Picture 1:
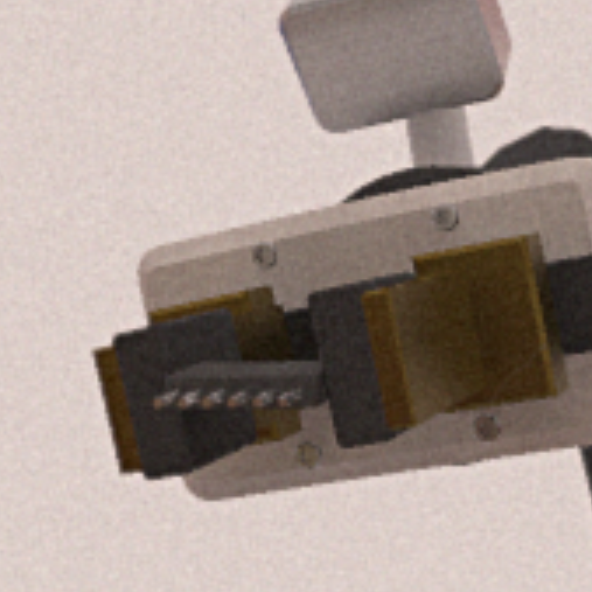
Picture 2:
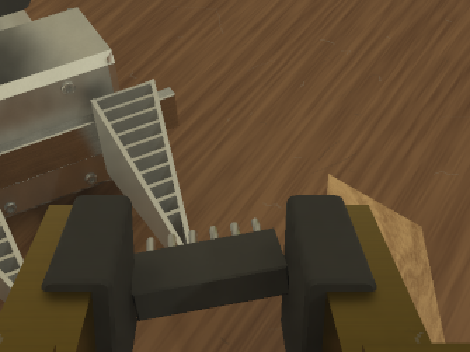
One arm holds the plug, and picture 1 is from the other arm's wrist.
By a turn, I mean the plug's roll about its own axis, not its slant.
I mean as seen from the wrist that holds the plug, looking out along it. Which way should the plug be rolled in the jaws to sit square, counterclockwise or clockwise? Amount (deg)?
clockwise, 10°
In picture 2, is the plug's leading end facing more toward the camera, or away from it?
away
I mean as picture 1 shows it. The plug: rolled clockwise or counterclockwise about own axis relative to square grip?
clockwise
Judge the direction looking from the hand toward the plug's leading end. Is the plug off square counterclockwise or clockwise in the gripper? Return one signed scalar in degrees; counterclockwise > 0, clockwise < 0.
10
